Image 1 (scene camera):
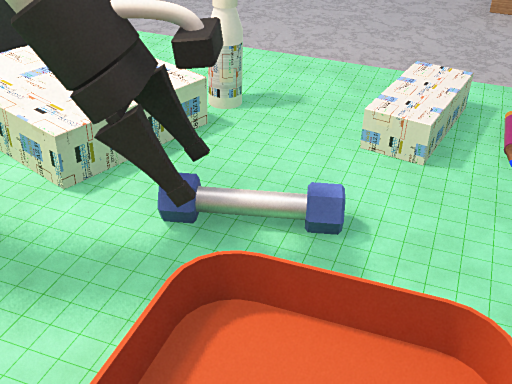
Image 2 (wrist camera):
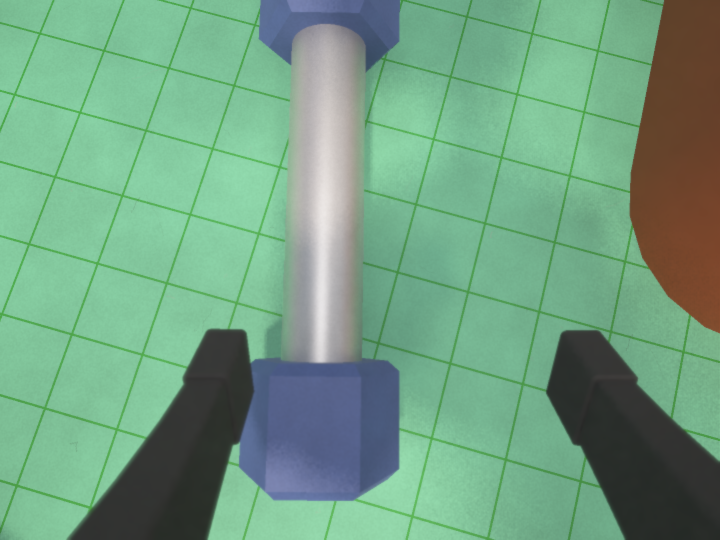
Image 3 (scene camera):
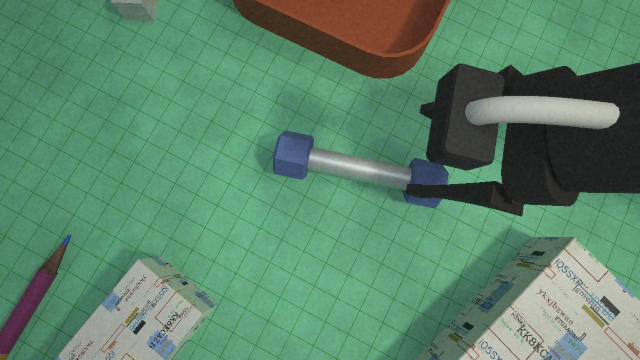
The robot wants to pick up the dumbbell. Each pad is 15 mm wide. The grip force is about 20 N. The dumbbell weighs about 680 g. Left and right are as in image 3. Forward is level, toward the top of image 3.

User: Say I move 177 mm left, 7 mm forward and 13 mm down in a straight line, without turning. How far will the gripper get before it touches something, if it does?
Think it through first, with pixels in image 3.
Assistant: Path of the gripper's tip: (419, 150) to (227, 146)
Height above the table: 56 mm to 43 mm
Nothing is in the way.
Answer: All the way
